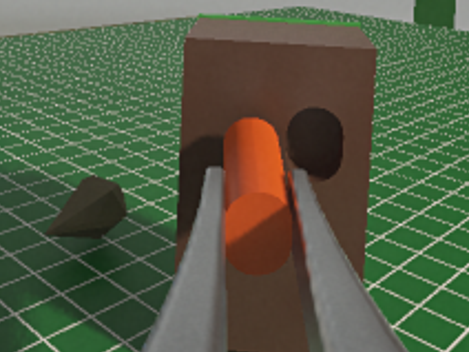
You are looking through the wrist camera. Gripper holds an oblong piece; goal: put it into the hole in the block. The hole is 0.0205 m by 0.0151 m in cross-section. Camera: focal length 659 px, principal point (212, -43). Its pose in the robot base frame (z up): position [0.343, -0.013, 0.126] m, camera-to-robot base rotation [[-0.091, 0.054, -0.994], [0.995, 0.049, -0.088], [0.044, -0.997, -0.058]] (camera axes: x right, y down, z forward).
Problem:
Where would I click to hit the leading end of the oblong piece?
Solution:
(250, 152)
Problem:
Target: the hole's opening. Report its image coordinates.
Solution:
(314, 145)
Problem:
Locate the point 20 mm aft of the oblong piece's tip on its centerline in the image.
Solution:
(254, 195)
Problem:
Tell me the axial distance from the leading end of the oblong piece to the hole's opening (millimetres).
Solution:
5
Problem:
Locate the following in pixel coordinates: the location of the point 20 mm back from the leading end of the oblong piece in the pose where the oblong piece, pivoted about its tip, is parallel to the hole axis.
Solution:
(247, 182)
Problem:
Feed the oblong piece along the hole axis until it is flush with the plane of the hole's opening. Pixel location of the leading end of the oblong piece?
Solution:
(251, 146)
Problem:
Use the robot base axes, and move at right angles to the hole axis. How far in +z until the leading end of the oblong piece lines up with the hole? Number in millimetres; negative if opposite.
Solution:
2
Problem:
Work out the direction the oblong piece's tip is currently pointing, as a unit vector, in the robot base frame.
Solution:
[-0.99, -0.09, 0.15]
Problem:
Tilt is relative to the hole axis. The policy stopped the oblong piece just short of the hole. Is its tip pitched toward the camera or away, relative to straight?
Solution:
Its tip is pitched toward the camera.
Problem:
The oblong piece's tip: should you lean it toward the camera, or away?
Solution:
away
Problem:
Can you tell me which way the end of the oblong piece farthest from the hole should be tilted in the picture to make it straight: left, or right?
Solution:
Left
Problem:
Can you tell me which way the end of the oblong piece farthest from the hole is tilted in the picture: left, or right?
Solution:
Right
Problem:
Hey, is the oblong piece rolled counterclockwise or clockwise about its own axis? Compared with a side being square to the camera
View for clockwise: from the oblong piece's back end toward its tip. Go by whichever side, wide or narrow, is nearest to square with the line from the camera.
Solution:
clockwise
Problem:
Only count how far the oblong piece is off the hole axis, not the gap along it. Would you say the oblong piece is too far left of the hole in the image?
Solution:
Yes
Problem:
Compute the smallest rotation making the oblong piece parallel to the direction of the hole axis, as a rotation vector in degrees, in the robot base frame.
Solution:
[0, -9, -5]
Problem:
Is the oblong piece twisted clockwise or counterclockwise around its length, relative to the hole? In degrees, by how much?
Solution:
1° counterclockwise
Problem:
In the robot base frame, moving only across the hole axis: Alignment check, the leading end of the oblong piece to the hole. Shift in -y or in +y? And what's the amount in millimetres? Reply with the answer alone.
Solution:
17 mm +y
